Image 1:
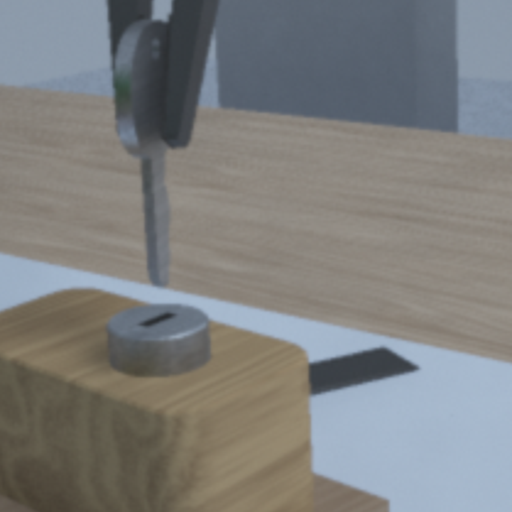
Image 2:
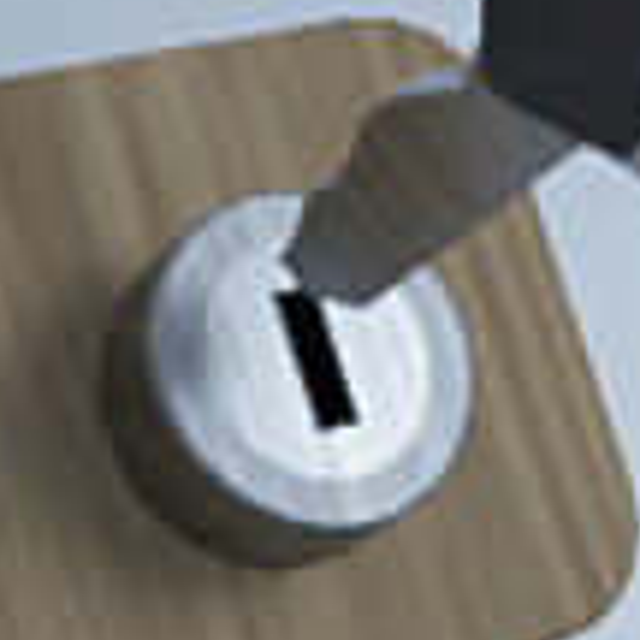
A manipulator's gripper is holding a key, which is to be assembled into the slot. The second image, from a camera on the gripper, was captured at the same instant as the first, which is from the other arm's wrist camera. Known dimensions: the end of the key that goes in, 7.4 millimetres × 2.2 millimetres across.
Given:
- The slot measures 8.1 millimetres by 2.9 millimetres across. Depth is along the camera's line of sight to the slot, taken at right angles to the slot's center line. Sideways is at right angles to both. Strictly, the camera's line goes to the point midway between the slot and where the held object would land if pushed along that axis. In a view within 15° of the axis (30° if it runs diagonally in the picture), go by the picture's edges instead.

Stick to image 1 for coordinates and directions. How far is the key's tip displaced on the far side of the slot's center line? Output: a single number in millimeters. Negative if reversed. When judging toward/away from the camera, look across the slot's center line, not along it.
4

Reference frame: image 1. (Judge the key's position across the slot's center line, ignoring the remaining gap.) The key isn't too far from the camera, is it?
Yes, it is.

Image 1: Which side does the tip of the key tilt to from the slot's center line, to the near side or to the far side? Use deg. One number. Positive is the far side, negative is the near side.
1

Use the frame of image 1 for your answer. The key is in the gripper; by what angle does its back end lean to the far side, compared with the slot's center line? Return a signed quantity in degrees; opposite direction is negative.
-1

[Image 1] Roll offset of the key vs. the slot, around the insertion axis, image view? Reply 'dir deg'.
ccw 24

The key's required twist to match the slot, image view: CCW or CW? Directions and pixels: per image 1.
CW

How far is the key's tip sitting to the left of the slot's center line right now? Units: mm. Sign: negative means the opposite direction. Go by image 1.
-1
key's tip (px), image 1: (161, 285)
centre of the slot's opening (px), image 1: (157, 320)
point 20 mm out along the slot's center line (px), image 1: (150, 217)
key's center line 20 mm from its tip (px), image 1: (155, 183)
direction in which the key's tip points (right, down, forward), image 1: [0.06, 0.96, 0.29]
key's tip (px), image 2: (303, 264)
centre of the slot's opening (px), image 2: (316, 358)
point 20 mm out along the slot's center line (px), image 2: (497, 219)
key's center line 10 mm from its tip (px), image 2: (395, 191)
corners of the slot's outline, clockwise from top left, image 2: (269, 292), (315, 282), (363, 424), (317, 435)
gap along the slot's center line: 5 mm
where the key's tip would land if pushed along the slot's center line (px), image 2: (260, 301)
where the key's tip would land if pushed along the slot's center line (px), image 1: (163, 312)
